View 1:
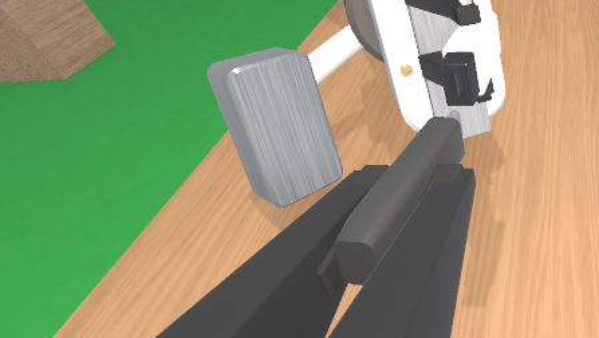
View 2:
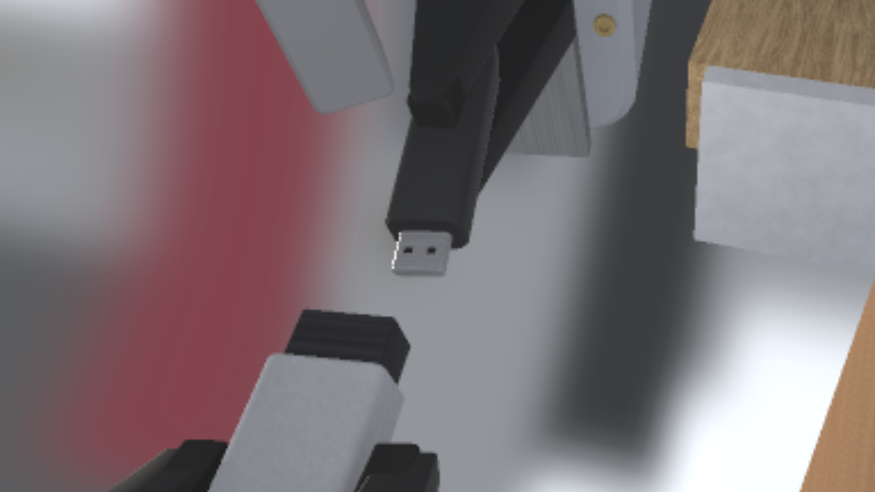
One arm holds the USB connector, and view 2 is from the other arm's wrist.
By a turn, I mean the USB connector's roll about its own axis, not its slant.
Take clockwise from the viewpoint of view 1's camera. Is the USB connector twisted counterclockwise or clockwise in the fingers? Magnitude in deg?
0.2° clockwise
